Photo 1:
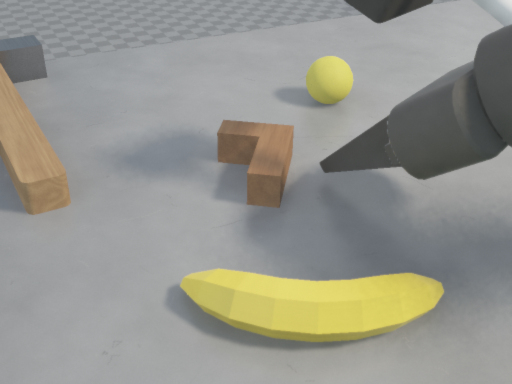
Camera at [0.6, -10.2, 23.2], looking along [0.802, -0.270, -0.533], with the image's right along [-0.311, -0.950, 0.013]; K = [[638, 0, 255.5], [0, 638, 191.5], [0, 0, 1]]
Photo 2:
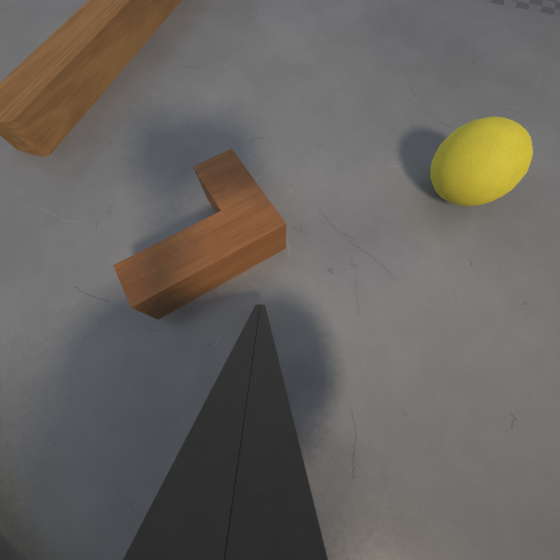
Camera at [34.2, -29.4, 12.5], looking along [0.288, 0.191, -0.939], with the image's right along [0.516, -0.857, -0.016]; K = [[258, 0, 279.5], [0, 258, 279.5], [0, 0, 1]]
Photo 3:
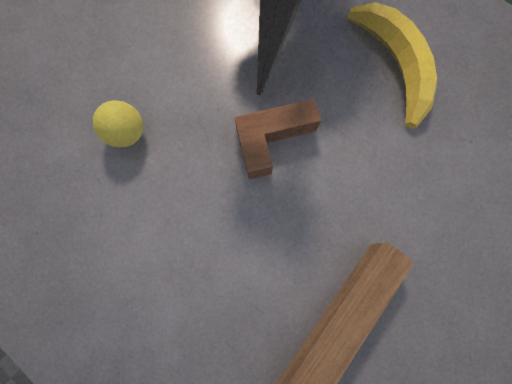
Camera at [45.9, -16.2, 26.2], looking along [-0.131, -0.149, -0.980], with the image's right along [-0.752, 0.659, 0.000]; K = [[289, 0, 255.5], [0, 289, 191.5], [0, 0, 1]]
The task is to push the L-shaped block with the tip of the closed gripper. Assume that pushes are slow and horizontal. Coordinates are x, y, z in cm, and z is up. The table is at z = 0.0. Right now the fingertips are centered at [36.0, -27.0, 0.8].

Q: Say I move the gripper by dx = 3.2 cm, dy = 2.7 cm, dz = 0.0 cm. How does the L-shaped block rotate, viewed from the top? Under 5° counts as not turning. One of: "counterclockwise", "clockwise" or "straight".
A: counterclockwise
